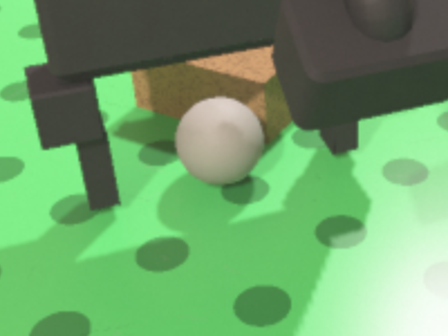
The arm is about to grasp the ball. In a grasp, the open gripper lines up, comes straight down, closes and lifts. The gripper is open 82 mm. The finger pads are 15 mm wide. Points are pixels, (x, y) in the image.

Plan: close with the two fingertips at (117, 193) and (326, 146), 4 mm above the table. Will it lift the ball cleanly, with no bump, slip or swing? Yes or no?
Yes
